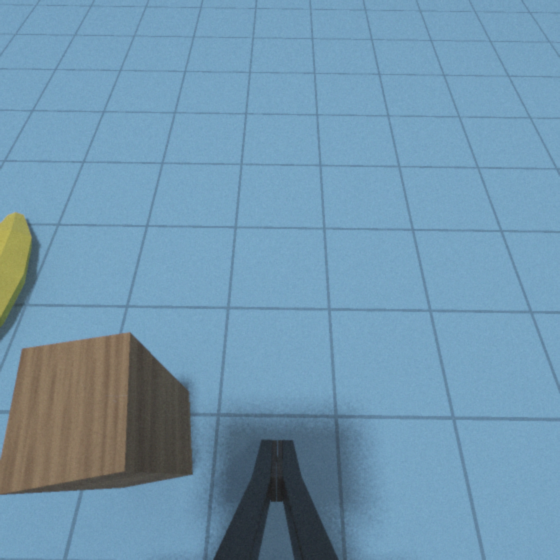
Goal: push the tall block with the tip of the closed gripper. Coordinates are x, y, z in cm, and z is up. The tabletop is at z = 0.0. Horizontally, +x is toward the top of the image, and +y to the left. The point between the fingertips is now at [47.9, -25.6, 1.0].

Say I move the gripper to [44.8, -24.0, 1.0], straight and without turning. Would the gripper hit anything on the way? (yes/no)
no
